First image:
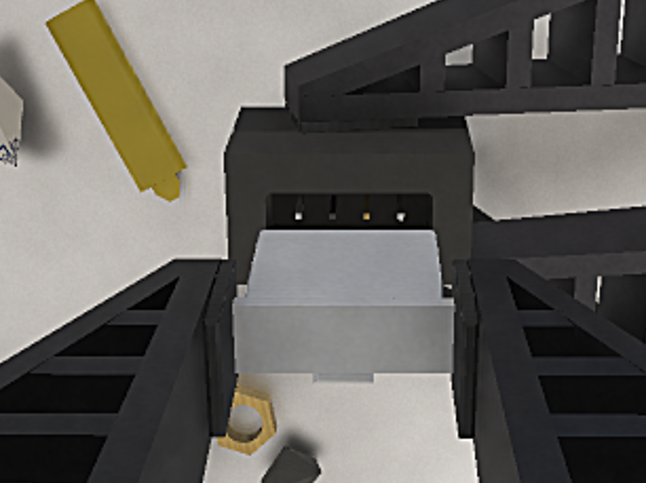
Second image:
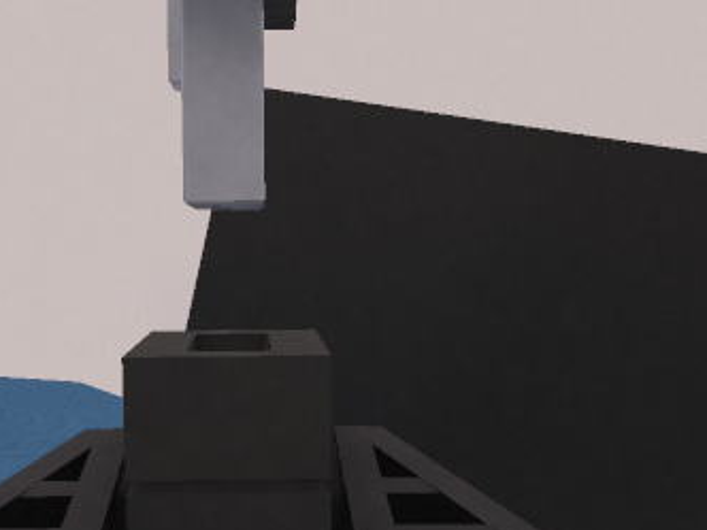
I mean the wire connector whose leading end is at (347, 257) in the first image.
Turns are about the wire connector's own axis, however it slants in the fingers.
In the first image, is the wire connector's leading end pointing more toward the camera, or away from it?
away

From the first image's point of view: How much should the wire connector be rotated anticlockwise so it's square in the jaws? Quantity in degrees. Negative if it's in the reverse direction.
0.0
